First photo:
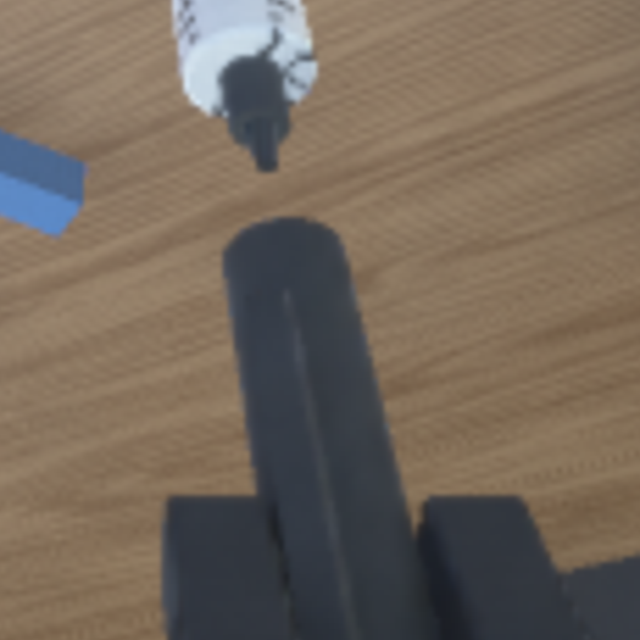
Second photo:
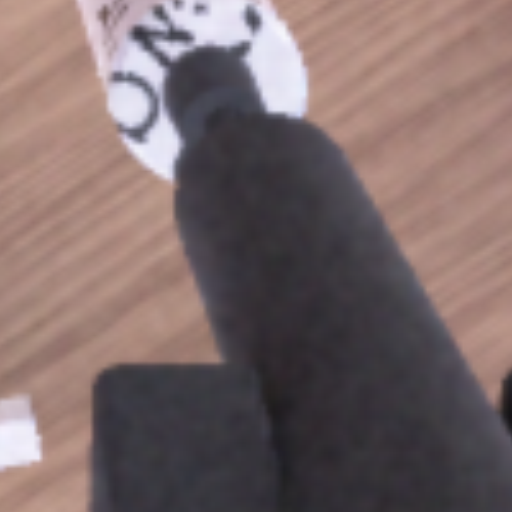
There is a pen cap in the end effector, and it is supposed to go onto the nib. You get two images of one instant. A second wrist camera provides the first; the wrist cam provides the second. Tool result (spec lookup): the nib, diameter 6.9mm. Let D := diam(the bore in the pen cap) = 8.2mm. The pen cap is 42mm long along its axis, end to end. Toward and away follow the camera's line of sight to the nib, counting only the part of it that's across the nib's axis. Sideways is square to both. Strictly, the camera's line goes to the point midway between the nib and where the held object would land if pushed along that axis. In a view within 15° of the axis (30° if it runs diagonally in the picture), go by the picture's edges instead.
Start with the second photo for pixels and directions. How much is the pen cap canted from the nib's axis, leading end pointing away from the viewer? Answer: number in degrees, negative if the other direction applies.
0
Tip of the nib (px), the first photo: (267, 166)
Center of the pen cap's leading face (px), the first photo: (282, 254)
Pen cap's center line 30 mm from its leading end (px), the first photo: (349, 597)
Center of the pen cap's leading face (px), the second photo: (266, 202)
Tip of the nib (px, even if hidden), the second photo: (239, 159)
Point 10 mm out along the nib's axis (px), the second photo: (269, 226)
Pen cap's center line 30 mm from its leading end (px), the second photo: (393, 481)
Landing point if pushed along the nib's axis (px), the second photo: (238, 141)
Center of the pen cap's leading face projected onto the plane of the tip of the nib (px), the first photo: (267, 174)
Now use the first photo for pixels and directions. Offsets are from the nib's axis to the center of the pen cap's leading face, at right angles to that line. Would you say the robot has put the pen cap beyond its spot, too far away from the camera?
Yes
